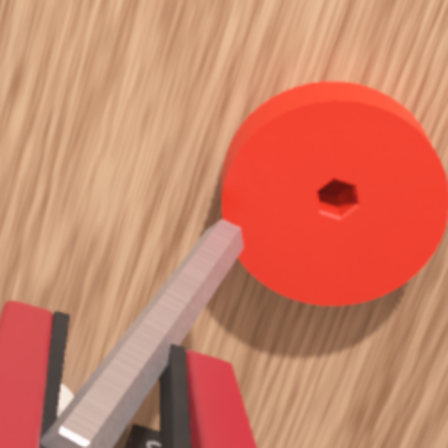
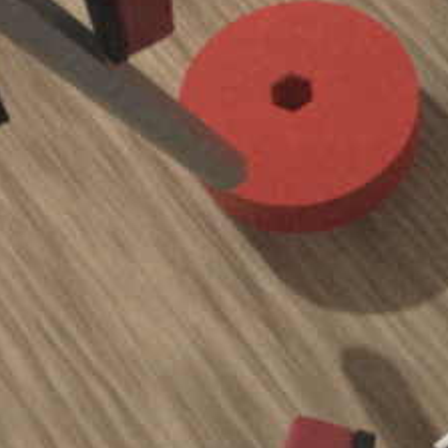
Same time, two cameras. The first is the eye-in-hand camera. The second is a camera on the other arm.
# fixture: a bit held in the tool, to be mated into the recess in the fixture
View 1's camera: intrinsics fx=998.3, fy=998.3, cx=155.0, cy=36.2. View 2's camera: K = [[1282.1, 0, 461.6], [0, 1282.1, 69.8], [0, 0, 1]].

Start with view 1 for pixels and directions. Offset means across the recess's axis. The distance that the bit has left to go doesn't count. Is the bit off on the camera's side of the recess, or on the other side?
the other side

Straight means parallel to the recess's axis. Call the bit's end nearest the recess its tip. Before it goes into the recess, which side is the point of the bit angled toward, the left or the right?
It's angled toward the right.

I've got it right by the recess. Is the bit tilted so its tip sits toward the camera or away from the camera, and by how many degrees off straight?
Tip away from the camera, 10.5°

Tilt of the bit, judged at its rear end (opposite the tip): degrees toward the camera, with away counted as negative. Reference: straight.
10.5°

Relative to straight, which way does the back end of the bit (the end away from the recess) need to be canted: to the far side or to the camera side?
Far side

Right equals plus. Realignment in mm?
20.7 mm

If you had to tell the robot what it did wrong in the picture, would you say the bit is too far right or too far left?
I'd say it's too far left.

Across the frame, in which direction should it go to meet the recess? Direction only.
right
